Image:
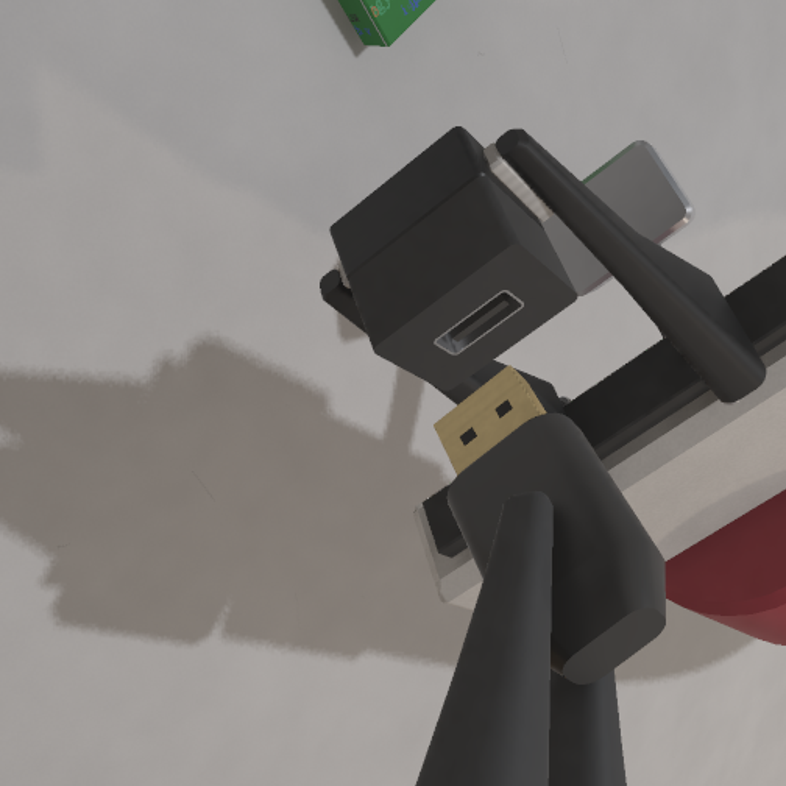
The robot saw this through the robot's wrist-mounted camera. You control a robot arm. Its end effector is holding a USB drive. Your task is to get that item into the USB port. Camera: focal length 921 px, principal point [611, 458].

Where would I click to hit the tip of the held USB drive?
[480, 403]
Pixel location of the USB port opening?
[479, 323]
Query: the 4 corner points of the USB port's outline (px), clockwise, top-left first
[434, 341], [504, 290], [523, 305], [455, 354]
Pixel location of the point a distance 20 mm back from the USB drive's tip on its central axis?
[541, 514]
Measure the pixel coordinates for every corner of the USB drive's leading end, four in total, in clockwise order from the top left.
[431, 424], [509, 362], [528, 383], [453, 442]
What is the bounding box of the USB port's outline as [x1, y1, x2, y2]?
[434, 290, 523, 354]
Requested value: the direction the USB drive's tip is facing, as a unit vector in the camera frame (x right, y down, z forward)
[-0.42, -0.64, 0.65]
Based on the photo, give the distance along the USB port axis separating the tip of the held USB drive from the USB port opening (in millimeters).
18.5 mm
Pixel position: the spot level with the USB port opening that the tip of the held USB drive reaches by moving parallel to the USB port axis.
[433, 292]
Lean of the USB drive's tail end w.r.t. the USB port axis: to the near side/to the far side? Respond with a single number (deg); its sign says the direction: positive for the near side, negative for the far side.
15
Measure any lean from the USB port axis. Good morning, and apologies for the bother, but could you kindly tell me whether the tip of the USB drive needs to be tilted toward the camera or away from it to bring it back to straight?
Toward
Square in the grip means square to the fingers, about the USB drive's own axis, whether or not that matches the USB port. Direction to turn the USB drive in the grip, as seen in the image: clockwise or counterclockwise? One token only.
clockwise
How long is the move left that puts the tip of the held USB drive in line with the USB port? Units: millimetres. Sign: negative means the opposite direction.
-3.9
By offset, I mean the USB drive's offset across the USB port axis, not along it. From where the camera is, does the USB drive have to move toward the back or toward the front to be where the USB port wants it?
back
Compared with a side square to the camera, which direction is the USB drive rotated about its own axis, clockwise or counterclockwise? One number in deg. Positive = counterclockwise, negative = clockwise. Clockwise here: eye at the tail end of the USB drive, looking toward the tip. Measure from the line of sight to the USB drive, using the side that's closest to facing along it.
13
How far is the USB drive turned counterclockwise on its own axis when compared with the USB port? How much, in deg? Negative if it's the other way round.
-6
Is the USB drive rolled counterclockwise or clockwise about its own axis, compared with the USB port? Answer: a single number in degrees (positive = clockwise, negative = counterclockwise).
6
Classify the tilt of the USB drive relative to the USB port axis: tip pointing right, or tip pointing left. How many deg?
left, 4 deg
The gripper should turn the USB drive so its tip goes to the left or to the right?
So the tip goes to the right.
